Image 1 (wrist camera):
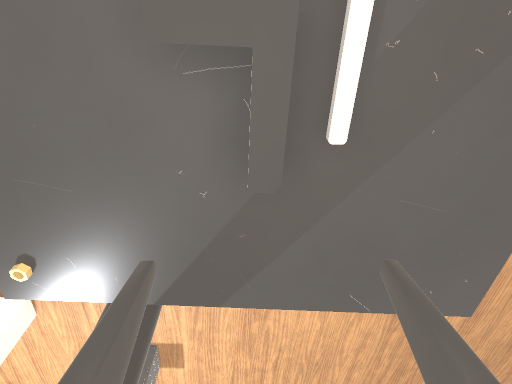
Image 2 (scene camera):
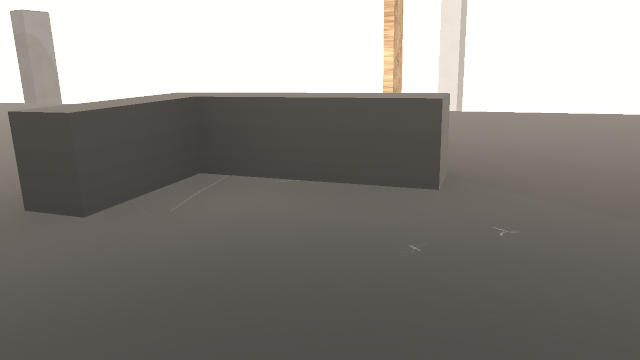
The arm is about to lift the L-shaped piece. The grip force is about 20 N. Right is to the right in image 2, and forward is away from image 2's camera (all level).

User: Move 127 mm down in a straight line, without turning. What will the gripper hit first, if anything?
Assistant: Nothing
